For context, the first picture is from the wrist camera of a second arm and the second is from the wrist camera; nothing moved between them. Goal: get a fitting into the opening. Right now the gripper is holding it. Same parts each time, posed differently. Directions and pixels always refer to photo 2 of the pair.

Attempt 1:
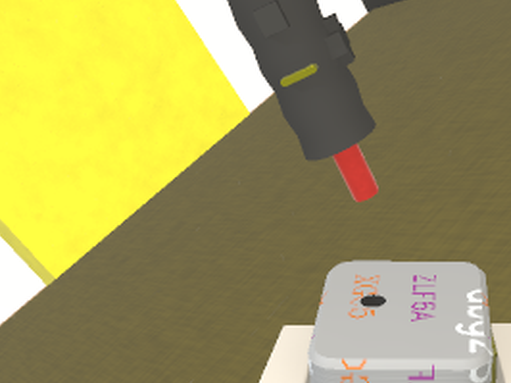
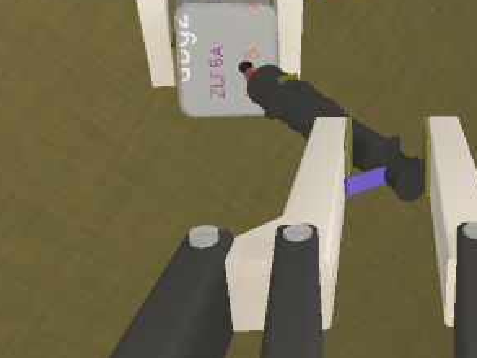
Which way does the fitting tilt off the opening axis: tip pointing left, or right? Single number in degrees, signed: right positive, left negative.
-23
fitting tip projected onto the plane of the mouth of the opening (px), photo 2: (245, 50)

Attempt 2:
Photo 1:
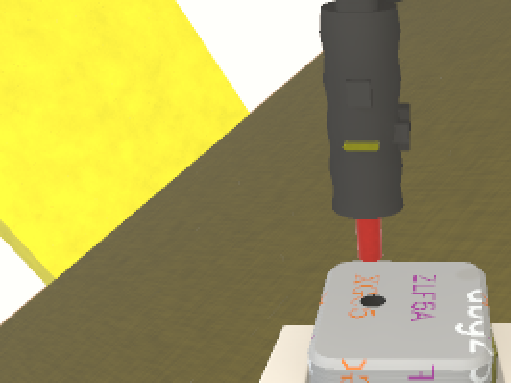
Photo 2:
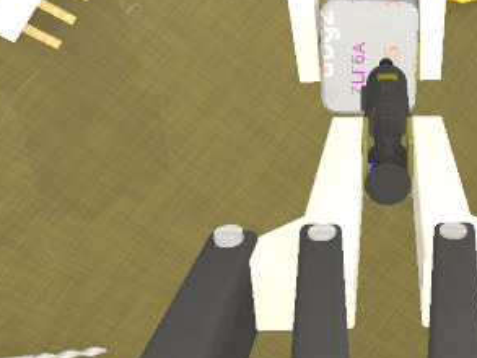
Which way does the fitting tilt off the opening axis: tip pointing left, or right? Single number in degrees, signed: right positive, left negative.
0
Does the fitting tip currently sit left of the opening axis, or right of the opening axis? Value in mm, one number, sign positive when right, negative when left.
0
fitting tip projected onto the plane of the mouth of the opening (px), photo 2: (386, 65)

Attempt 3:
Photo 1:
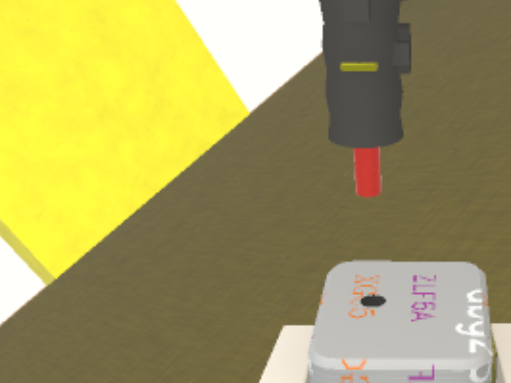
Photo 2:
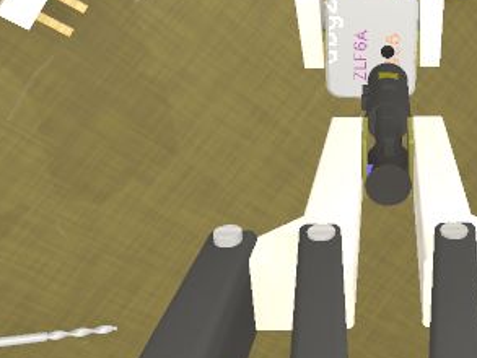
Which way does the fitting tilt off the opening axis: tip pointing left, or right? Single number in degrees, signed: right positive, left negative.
0
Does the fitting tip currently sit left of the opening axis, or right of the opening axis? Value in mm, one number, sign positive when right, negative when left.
0
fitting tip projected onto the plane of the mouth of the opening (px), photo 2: (387, 52)

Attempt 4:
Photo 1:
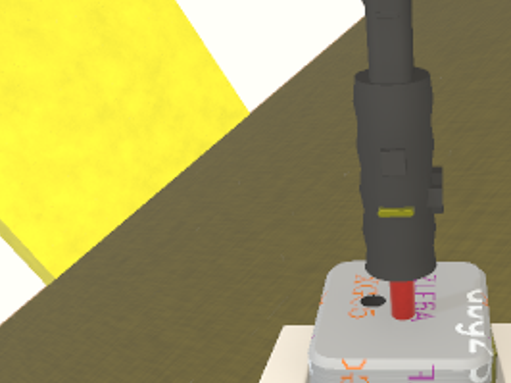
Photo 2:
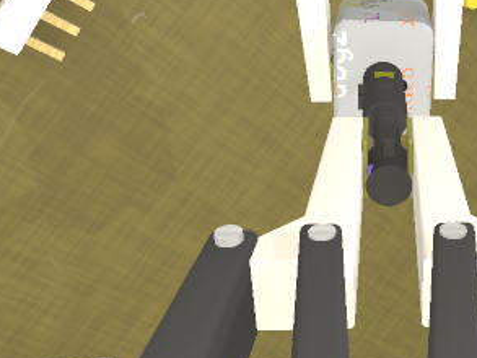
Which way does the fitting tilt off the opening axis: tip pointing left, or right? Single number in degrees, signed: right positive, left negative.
-1
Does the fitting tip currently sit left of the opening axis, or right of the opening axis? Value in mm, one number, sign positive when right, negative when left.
-6
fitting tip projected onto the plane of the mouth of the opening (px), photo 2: (382, 70)

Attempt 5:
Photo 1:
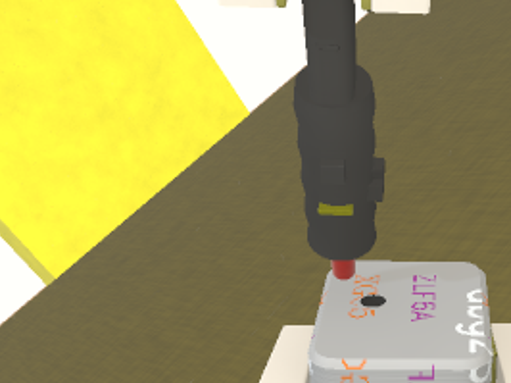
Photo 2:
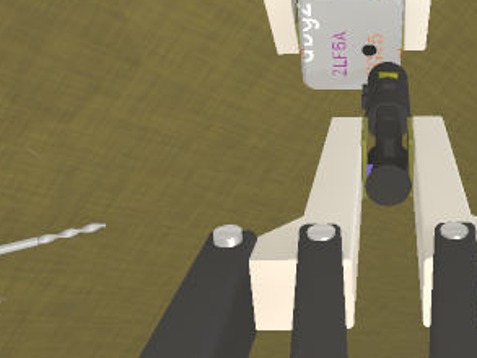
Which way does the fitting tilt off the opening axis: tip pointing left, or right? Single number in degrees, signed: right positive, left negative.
+2
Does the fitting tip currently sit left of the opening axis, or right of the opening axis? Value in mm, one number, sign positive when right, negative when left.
+5
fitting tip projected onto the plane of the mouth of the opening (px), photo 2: (387, 64)
